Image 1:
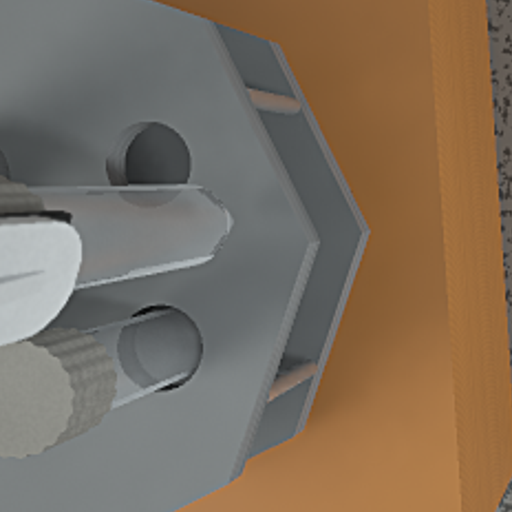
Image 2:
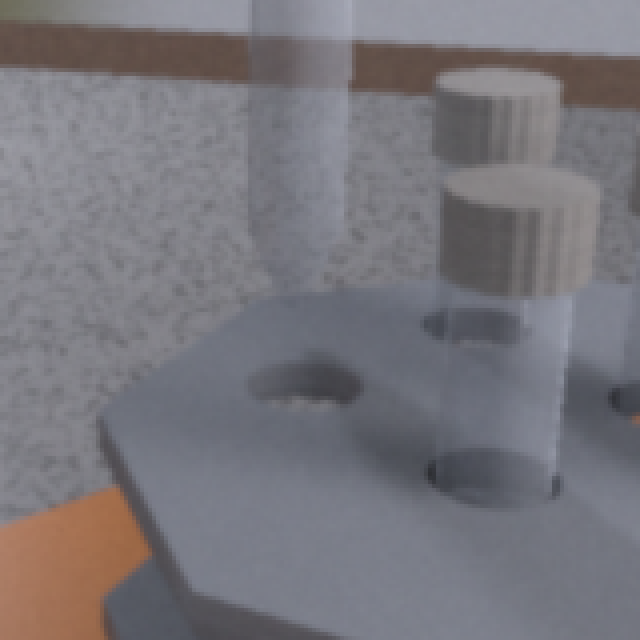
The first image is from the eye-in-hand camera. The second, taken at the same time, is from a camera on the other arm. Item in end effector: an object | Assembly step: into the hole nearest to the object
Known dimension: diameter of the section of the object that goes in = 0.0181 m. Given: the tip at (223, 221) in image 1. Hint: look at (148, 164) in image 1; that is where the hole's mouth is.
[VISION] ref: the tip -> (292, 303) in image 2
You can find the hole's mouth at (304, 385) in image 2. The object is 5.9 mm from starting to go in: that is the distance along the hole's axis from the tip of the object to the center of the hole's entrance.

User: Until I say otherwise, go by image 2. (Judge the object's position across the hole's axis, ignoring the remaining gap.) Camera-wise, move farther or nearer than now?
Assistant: Nearer
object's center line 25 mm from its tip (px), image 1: (165, 227)
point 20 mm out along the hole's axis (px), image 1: (96, 163)
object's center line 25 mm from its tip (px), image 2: (296, 180)
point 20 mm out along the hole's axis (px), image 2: (307, 282)
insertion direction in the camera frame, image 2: [0.02, 0.91, 0.42]
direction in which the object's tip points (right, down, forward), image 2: [0.02, 0.91, 0.42]
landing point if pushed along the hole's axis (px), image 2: (291, 331)
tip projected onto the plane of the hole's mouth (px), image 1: (235, 220)
